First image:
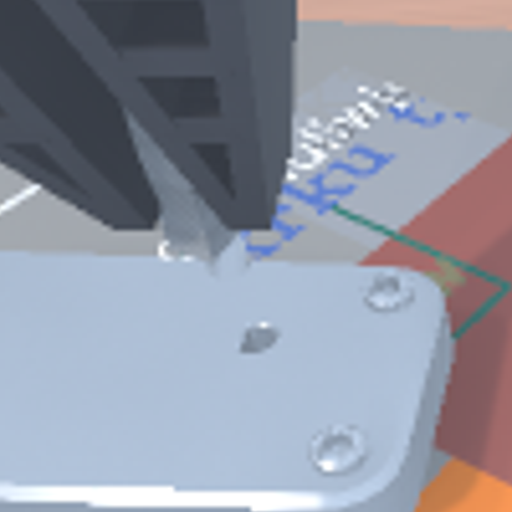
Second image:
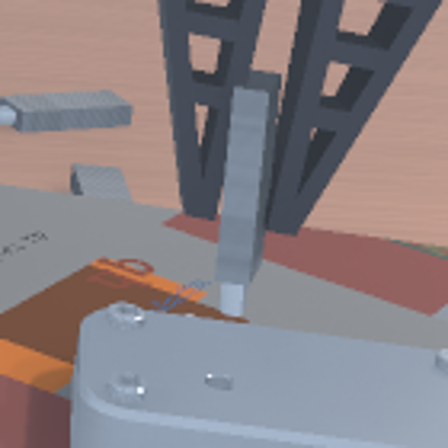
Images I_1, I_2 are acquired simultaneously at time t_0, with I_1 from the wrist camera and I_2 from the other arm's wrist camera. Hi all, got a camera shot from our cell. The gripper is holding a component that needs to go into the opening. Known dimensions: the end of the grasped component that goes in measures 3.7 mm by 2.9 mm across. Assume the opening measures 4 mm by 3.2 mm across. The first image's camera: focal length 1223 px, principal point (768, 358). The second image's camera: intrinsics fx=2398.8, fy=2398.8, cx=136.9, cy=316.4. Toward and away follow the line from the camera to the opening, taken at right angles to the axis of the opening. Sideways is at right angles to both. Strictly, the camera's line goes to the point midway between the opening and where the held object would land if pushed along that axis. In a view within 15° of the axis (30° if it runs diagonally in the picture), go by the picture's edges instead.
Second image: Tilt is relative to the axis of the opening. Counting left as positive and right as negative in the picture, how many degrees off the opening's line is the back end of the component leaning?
4°
